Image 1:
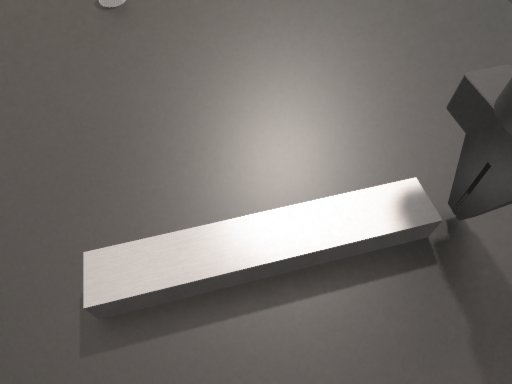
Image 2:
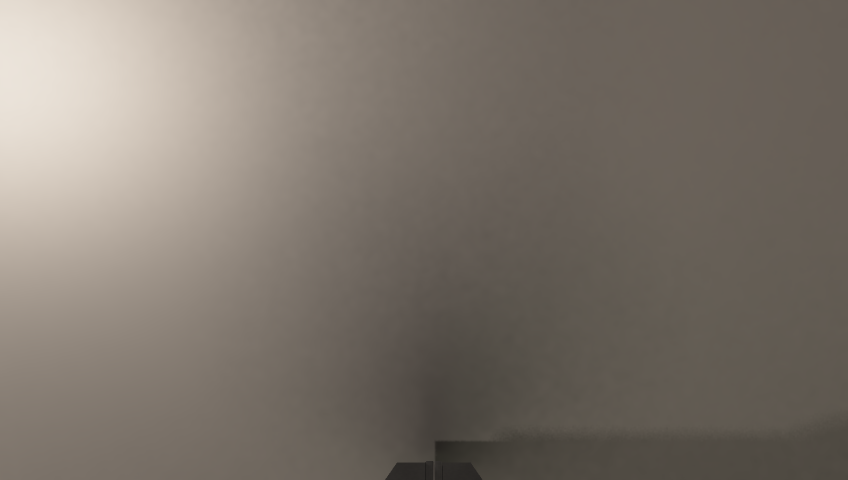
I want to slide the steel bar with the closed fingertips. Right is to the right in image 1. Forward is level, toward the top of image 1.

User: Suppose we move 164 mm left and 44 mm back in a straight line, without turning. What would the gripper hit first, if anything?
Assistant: The steel bar
